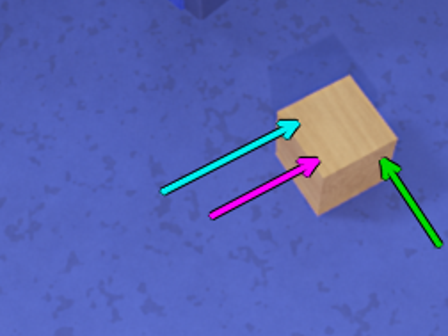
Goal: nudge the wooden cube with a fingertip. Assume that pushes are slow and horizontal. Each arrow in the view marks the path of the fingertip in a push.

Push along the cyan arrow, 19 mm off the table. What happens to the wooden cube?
It slides, and turns clockwise by about 15° (seen from above).
